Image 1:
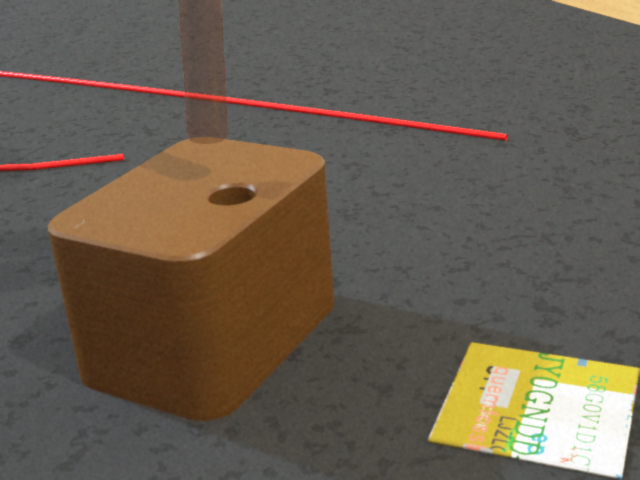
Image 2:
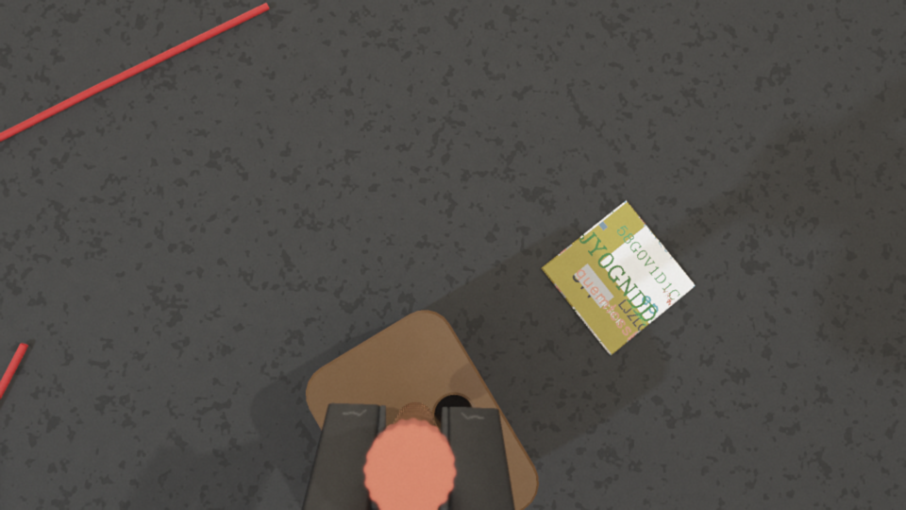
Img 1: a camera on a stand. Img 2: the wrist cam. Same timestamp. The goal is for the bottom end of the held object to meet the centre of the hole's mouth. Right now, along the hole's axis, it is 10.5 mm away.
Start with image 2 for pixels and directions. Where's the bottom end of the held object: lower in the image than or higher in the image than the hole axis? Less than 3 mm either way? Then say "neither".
neither

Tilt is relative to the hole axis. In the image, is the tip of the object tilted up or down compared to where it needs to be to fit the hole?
down

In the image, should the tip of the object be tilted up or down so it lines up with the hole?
up
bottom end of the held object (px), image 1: [207, 138]
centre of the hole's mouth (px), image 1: [231, 193]
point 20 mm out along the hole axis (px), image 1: [221, 111]
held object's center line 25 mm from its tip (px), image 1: [201, 31]
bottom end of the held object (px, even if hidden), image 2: [415, 420]
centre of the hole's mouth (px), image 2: [454, 415]
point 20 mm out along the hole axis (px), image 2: [459, 427]
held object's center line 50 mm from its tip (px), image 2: [412, 444]
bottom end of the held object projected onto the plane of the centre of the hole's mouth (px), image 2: [415, 414]
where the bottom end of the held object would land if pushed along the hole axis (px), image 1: [213, 179]

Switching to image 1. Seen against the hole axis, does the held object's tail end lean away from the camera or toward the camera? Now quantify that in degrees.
away, 2°

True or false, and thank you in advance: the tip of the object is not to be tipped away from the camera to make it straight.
False

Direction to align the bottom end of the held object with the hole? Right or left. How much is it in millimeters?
right, 4 mm

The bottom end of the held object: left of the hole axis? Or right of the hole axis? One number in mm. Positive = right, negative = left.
-4

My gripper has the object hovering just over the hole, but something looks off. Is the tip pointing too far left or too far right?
Too far left.

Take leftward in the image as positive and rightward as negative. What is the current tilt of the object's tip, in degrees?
4°
